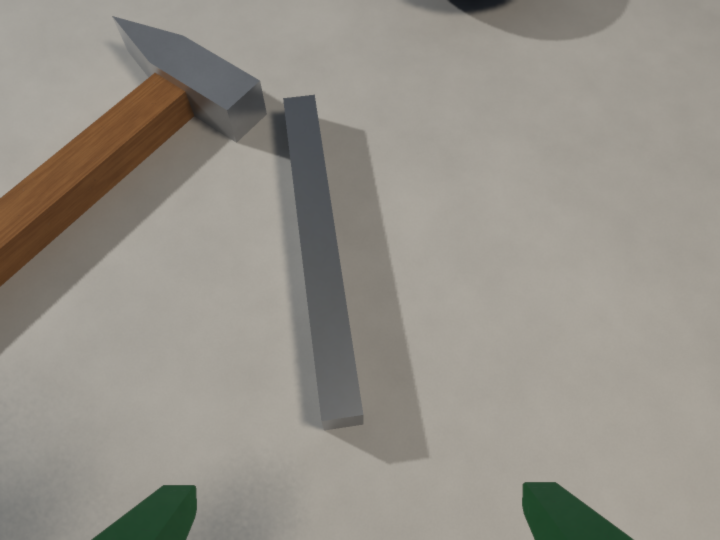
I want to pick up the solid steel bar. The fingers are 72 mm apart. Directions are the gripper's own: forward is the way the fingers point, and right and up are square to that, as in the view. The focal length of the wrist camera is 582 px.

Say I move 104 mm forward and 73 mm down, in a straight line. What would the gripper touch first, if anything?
Nothing
